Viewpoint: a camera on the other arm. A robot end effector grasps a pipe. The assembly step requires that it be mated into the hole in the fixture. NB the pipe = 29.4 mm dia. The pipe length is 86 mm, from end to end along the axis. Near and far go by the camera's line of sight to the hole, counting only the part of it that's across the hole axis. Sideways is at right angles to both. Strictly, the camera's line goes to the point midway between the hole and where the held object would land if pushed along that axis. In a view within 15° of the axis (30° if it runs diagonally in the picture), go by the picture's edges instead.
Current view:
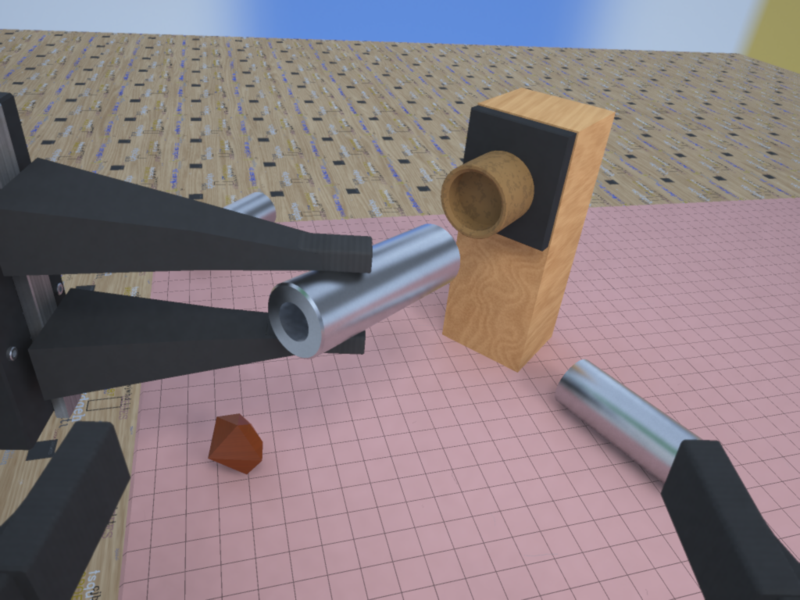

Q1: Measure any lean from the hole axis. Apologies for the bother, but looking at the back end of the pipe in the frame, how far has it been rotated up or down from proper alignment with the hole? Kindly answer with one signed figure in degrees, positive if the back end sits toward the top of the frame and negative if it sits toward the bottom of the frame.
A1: +4°

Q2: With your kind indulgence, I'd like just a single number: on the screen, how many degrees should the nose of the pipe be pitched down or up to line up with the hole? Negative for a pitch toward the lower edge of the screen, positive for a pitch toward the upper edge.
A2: +4°

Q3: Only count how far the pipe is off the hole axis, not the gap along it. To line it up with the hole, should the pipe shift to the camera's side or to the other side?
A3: the camera's side

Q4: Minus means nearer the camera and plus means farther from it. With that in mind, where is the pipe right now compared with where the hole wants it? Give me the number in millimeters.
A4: +8 mm

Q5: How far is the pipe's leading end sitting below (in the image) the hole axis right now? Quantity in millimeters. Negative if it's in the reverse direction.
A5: 11
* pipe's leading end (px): x=433, y=255
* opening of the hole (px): x=472, y=202
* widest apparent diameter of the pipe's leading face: 64 px
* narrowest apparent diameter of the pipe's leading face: 49 px
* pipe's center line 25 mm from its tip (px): x=399, y=271
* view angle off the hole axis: 36°
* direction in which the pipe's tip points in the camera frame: [0.62, -0.33, 0.71]
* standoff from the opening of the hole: 35 mm
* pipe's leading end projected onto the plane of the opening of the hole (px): x=472, y=230
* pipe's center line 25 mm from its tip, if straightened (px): x=400, y=275
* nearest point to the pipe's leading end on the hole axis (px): x=432, y=226
